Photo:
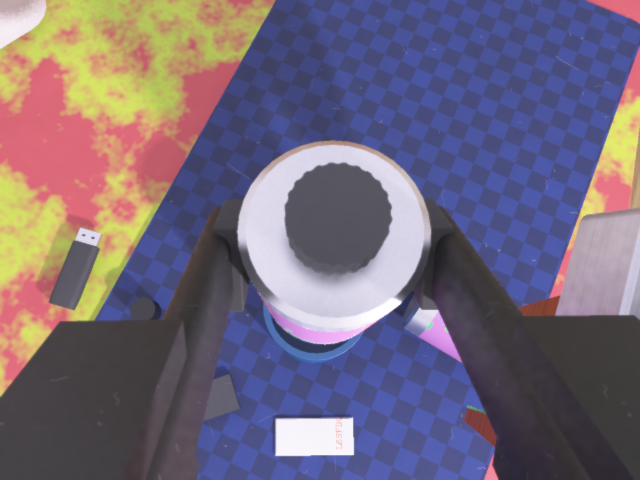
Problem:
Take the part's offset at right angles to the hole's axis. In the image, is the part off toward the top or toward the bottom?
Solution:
Bottom
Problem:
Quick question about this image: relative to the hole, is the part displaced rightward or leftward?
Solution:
It's displaced rightward.
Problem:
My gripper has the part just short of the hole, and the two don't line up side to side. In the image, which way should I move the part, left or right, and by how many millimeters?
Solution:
Left, 1 mm
